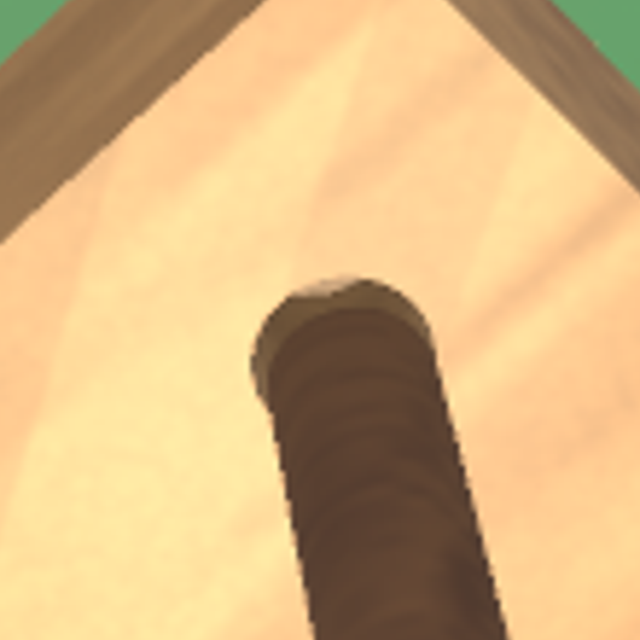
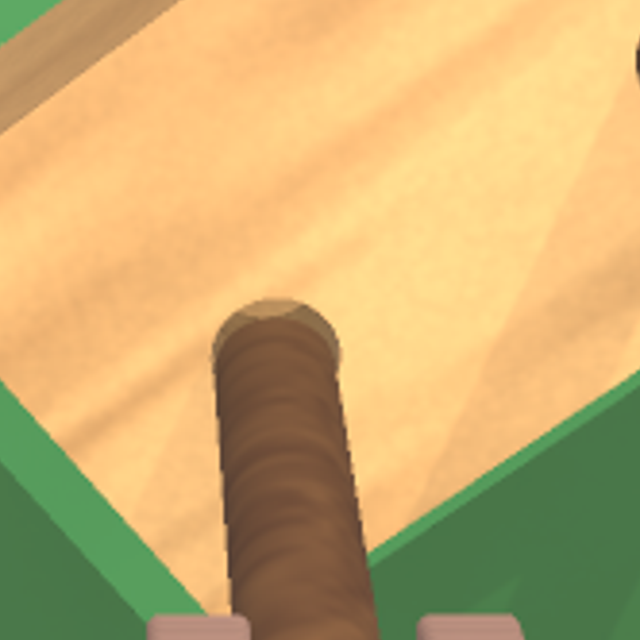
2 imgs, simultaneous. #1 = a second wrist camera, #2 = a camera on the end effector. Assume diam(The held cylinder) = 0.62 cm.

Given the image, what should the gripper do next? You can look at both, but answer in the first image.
It's lined up and straight, so guide it straight in.
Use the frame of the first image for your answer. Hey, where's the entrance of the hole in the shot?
x=343, y=361
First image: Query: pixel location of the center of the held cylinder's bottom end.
x=352, y=386
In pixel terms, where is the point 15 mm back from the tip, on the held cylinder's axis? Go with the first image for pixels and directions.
x=399, y=589
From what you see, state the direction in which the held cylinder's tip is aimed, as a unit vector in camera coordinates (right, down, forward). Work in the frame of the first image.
[-0.07, -0.53, 0.84]
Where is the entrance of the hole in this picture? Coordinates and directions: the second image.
x=275, y=357
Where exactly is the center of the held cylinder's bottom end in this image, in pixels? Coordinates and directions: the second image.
x=274, y=373
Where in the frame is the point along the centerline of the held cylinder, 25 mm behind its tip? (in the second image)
x=304, y=623
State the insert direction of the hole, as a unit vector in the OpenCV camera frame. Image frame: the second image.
[0.00, -0.39, 0.92]
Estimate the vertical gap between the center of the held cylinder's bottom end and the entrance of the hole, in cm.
0.19 cm
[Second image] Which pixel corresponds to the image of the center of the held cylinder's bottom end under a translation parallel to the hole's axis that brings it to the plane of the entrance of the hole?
x=273, y=356
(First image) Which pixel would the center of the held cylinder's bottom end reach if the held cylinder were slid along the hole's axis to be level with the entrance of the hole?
x=347, y=361
